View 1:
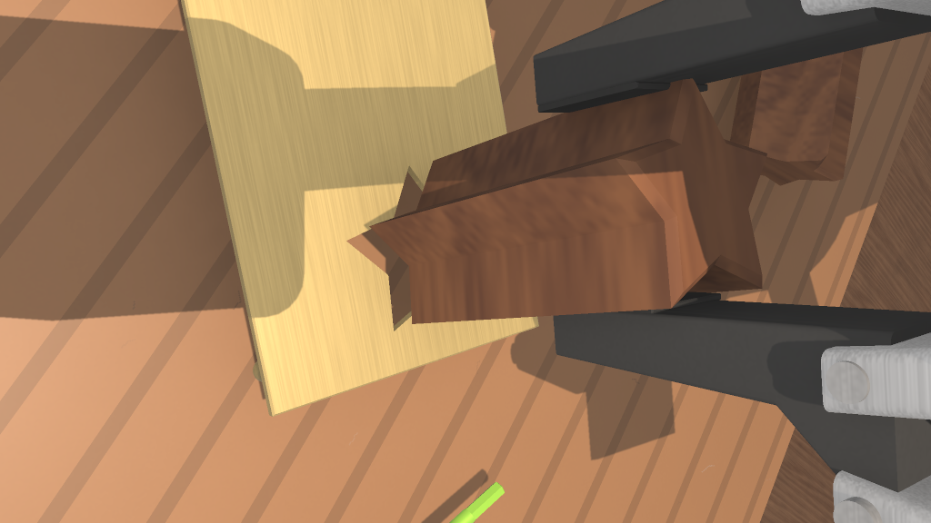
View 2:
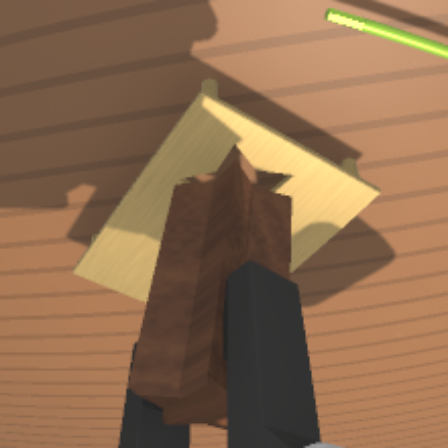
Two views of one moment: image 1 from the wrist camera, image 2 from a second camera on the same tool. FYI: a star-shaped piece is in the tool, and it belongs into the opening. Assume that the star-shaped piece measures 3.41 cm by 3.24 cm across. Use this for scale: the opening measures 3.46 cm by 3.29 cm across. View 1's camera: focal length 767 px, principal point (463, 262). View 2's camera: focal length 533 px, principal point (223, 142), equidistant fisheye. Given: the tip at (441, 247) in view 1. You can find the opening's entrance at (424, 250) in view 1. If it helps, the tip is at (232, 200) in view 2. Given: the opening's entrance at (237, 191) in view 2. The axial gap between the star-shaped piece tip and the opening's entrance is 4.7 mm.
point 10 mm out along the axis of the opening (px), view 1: (450, 250)
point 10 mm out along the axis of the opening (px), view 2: (237, 214)
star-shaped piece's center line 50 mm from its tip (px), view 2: (212, 351)
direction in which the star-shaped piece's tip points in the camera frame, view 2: [0.10, -0.64, 0.76]
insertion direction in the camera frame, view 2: [0.01, -0.61, 0.80]
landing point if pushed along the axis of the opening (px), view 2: (232, 190)
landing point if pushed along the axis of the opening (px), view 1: (429, 247)
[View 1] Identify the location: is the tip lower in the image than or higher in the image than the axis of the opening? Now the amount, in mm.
higher, 0.7 mm
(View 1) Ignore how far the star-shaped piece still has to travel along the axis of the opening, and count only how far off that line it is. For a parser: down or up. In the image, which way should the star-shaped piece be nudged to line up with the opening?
down
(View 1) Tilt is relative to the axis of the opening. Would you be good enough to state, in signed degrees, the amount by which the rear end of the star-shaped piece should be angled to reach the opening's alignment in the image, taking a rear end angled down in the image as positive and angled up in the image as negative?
+6°
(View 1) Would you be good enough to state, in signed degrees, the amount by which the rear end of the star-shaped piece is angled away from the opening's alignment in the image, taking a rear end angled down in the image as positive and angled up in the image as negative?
-6°
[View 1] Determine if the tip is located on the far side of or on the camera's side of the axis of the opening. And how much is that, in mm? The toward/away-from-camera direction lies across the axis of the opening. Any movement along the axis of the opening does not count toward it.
far side, 1.3 mm
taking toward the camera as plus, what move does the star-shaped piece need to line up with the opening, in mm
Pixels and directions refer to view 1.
+1.3 mm
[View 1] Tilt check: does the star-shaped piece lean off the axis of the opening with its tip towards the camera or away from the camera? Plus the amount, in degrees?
towards, 2 degrees
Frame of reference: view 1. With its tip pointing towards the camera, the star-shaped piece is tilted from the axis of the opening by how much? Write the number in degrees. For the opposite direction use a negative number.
2
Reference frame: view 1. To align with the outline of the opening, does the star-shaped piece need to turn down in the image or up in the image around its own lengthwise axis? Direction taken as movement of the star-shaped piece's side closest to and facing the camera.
down
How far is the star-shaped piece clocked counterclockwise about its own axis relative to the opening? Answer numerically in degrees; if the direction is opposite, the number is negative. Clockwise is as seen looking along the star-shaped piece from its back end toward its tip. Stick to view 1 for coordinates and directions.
-6
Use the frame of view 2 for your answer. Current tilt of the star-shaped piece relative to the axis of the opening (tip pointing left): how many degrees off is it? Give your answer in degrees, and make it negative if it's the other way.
-6
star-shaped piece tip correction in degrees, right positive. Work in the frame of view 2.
-6
